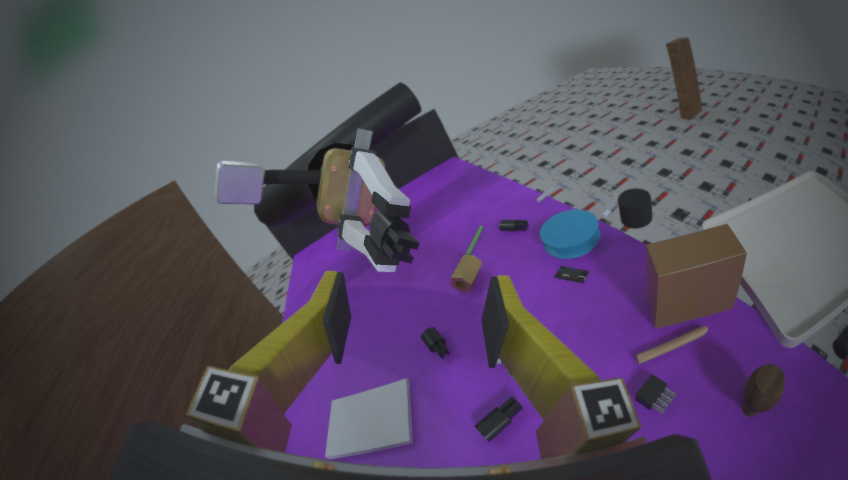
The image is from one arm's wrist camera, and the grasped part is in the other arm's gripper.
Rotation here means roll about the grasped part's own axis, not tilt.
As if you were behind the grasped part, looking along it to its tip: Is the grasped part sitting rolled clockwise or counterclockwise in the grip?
Counterclockwise
